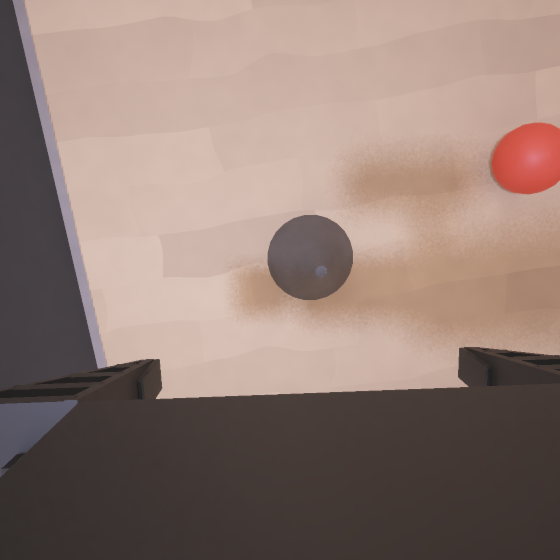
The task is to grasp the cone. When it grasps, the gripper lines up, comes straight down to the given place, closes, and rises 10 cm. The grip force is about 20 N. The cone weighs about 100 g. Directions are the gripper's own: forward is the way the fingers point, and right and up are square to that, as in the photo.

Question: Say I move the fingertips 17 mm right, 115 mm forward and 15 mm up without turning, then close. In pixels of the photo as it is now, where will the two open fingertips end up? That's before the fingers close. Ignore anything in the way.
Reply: (238, 276) and (402, 270)

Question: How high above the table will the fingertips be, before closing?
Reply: 78 mm

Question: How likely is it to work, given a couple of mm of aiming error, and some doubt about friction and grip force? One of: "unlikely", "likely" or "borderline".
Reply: borderline

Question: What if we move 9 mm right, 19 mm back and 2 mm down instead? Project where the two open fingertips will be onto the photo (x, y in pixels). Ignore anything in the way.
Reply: (172, 404) and (514, 390)

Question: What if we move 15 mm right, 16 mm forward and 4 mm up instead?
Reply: (211, 345) and (478, 335)
